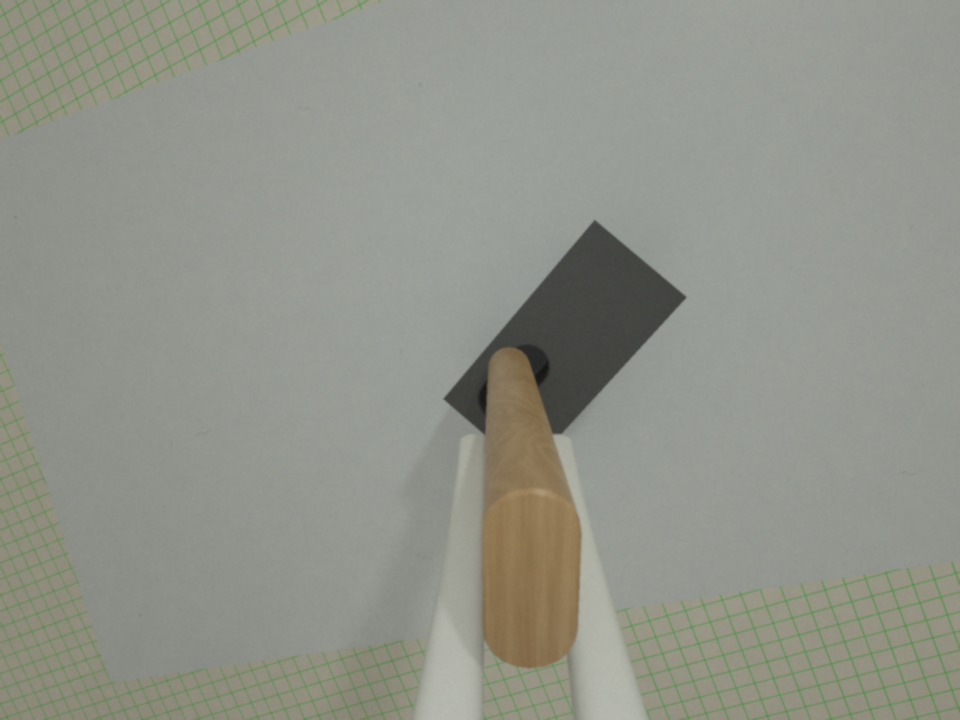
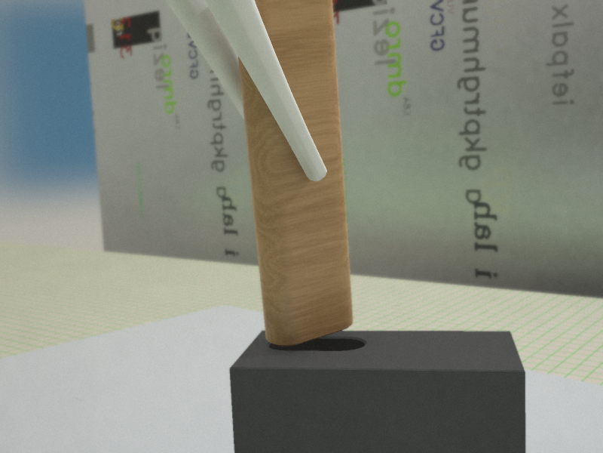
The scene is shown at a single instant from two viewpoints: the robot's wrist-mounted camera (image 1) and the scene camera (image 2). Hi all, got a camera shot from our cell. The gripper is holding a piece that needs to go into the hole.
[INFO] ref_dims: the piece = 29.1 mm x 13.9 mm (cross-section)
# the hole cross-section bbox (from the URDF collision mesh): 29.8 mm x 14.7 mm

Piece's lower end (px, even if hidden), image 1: (508, 388)
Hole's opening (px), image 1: (513, 383)
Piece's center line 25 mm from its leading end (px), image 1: (511, 412)
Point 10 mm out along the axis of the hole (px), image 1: (511, 388)
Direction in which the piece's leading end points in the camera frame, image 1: [0.03, -0.21, 0.98]
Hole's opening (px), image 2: (316, 343)
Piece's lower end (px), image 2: (310, 330)
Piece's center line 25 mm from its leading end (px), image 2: (303, 252)
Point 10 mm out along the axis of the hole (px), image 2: (315, 311)
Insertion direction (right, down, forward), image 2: [0.05, 0.99, 0.12]
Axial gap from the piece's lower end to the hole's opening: 4.0 mm
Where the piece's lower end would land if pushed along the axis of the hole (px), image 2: (310, 343)
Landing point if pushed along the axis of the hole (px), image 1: (509, 387)
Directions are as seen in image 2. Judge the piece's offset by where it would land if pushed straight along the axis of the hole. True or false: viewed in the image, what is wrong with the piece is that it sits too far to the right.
False
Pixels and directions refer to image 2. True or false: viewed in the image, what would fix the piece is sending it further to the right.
True
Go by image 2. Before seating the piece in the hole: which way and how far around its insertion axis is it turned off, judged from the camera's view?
counterclockwise 40°
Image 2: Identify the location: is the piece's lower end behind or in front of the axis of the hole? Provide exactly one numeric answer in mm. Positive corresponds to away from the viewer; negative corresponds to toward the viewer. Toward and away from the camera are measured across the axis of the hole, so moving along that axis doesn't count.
0.3
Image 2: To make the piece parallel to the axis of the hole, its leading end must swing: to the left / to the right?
Left
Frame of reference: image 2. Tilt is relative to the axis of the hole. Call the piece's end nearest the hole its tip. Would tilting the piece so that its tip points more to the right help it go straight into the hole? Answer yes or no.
no
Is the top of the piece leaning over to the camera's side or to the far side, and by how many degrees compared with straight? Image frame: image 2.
To the camera's side, 8 degrees.
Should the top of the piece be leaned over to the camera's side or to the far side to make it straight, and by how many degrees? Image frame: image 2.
To the far side, 8 degrees.
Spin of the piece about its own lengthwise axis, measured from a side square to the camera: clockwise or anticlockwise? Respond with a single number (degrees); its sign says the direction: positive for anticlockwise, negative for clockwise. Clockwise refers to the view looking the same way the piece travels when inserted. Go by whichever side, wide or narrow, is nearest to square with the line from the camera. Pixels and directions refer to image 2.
29
